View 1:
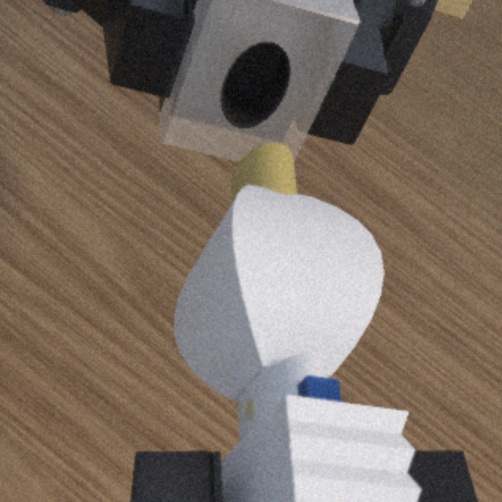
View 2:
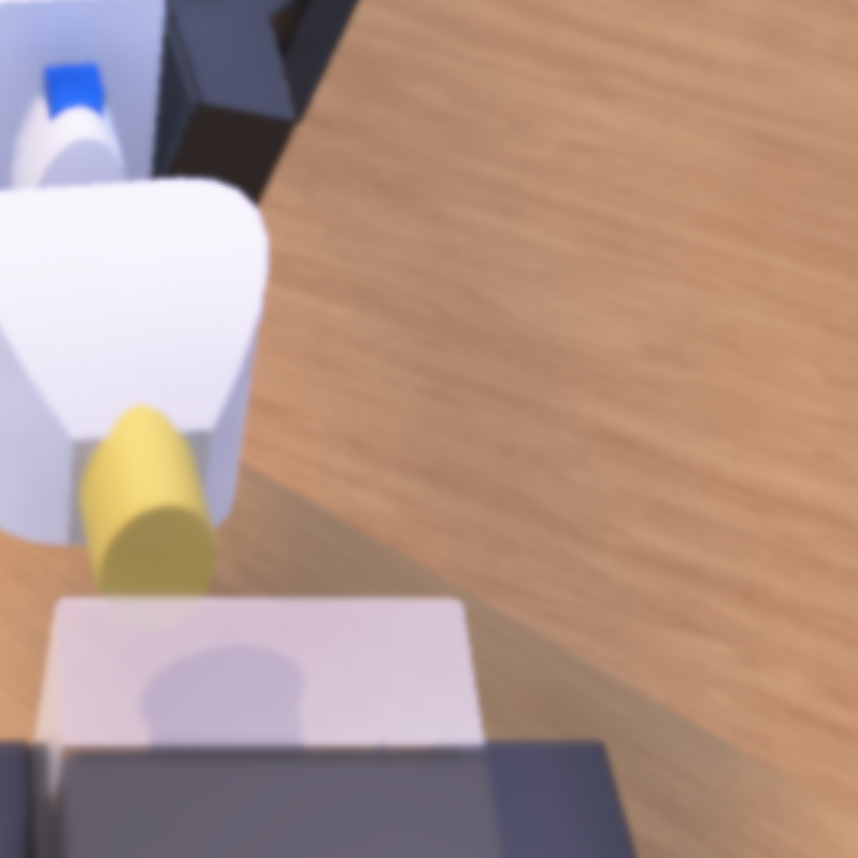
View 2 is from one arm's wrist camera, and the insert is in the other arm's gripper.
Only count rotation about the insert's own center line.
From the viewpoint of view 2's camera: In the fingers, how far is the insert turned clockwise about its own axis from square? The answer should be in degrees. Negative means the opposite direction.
-16.5
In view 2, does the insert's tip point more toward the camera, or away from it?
Toward
